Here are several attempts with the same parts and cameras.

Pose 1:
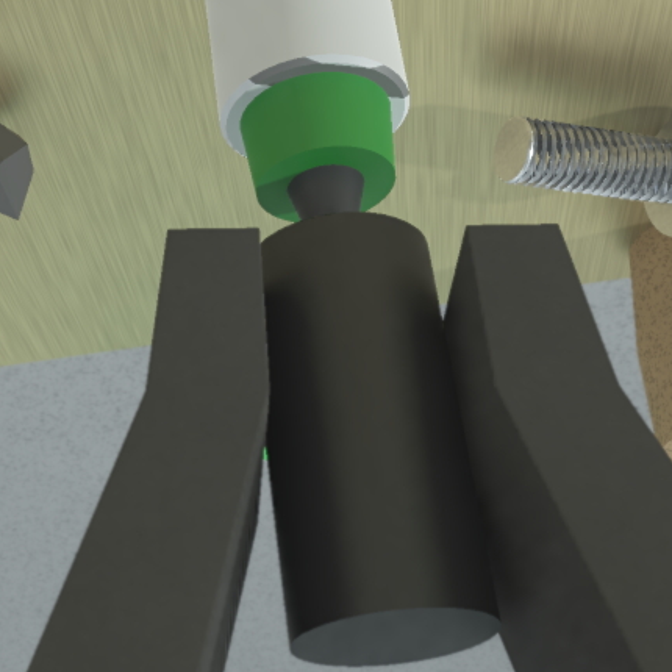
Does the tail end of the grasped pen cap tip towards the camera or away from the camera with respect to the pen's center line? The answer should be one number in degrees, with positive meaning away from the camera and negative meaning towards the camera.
0

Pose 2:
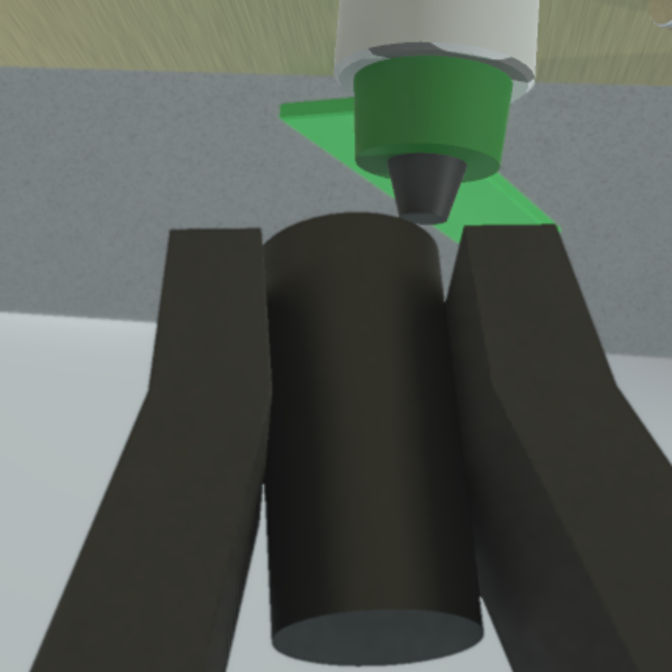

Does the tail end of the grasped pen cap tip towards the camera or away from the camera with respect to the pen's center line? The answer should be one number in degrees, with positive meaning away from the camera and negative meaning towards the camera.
-18

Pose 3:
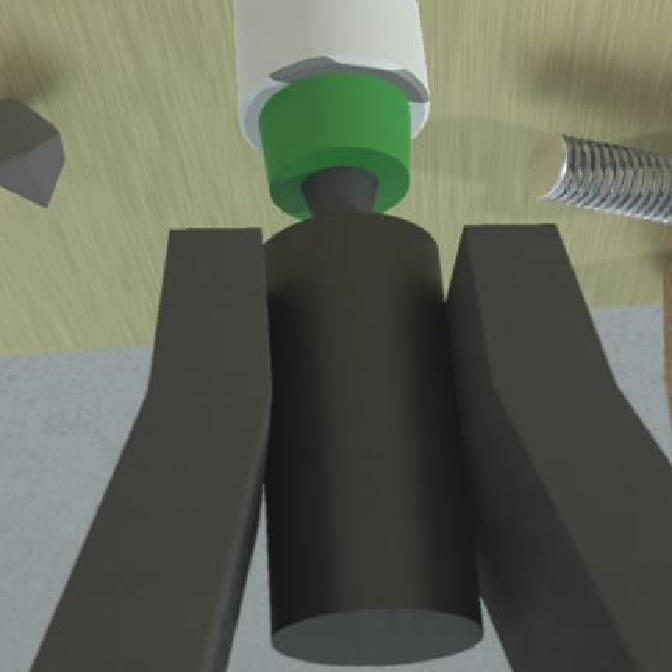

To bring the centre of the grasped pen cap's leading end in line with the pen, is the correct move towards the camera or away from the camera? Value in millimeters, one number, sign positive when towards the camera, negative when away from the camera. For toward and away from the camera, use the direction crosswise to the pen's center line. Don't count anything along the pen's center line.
0.0

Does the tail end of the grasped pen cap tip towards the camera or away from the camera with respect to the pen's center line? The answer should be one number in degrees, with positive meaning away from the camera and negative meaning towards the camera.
0
